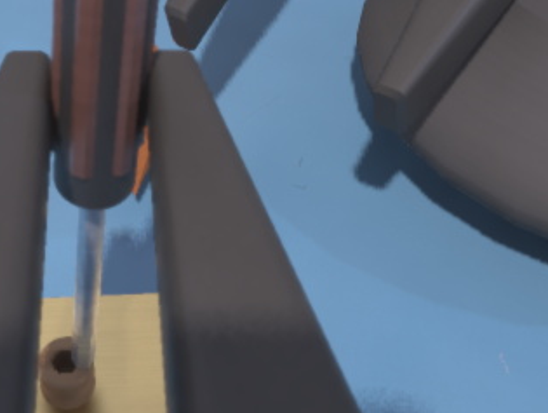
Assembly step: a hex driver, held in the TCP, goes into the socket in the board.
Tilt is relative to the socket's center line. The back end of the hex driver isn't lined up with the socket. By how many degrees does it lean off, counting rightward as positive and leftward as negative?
+5°
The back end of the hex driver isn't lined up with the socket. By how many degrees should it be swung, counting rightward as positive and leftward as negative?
-5°
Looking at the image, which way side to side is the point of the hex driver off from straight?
Left
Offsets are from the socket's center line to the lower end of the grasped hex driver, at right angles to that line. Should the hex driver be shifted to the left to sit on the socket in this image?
Yes
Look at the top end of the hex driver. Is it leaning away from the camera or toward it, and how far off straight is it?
Toward the camera, 7 degrees
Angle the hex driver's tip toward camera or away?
toward
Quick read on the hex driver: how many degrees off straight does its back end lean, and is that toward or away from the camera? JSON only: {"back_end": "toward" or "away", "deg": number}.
{"back_end": "toward", "deg": 7}
